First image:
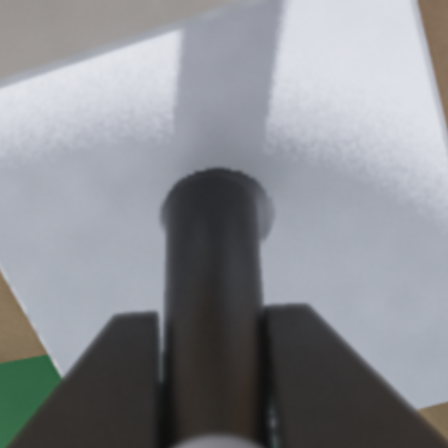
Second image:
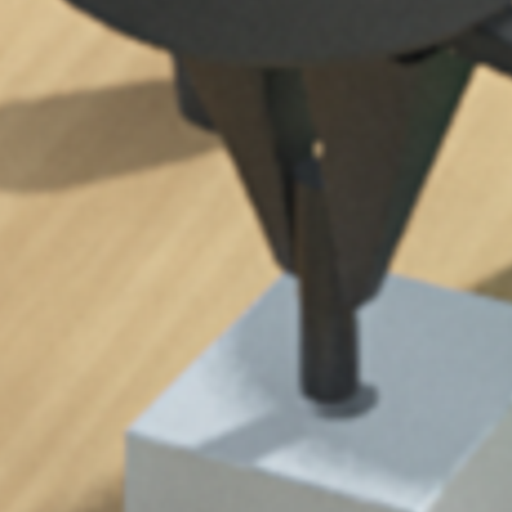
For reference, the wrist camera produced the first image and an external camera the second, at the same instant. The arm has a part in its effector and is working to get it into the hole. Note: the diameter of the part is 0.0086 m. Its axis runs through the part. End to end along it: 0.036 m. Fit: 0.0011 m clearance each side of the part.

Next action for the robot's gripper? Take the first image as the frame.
Tilt the part's back end 3° further from the camera, pivoting on its tip. Shift the part 3 mm further from the camera. Then slide it straight in.
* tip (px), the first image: (211, 216)
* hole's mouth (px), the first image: (216, 216)
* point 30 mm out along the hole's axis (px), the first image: (231, 434)
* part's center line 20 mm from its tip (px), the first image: (214, 347)
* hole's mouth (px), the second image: (339, 397)
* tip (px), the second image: (329, 386)
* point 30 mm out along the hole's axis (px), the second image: (340, 212)
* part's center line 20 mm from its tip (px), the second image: (327, 266)
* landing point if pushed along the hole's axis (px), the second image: (329, 406)
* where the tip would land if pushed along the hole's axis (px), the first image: (210, 195)
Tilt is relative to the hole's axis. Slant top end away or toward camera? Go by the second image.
away
